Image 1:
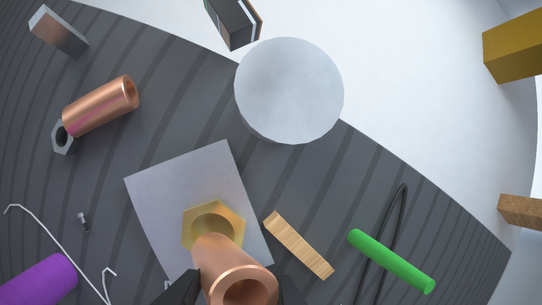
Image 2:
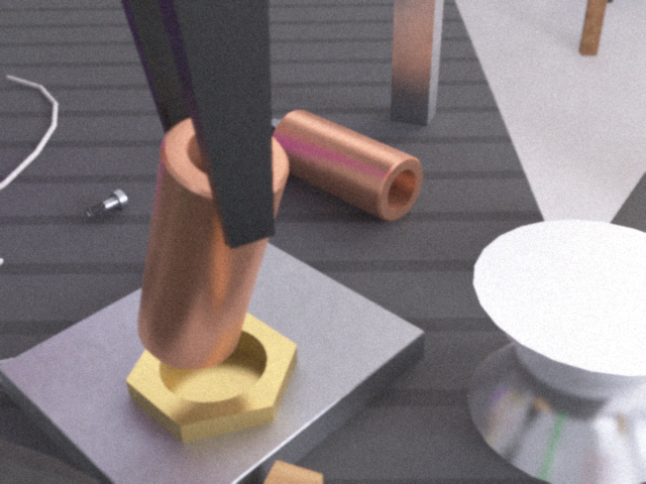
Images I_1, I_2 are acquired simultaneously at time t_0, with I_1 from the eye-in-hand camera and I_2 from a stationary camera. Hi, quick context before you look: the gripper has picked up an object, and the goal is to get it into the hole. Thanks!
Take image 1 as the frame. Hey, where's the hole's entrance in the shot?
(212, 234)
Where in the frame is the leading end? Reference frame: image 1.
(213, 253)
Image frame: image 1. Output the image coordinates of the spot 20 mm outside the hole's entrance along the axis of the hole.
(209, 242)
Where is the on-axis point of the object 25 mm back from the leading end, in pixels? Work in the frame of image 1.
(219, 262)
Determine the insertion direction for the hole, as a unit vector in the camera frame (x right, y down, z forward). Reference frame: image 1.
[-0.14, 0.00, 0.99]
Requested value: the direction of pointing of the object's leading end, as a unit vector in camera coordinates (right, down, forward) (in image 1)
[-0.42, 0.15, 0.90]
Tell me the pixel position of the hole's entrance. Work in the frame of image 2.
(213, 362)
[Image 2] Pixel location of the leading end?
(189, 326)
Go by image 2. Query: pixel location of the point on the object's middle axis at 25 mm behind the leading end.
(198, 283)
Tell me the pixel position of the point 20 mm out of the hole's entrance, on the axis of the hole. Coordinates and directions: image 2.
(208, 323)
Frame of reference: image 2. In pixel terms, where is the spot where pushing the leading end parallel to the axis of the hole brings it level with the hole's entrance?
(196, 374)
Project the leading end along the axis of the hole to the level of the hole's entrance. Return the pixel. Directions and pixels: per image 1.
(216, 242)
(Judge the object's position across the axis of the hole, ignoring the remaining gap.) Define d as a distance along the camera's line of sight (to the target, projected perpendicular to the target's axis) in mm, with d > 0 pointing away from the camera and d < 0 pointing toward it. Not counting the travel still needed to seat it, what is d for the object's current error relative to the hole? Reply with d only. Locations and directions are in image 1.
6.7
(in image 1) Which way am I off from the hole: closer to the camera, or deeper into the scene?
Deeper into the scene.
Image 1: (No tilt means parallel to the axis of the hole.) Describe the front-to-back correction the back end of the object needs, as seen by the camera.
Leaning away from the camera
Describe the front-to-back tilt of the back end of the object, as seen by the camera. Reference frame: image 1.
Leaning toward the camera
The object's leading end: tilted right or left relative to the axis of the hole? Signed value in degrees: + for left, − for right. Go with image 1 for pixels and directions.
13.3
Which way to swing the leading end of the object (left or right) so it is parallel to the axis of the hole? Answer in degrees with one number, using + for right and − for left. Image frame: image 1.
13.3
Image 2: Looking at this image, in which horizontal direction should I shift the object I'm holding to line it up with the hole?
To the right.
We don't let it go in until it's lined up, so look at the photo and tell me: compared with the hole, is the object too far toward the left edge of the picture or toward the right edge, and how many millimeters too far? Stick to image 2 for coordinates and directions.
Toward the left edge, 7.0 mm
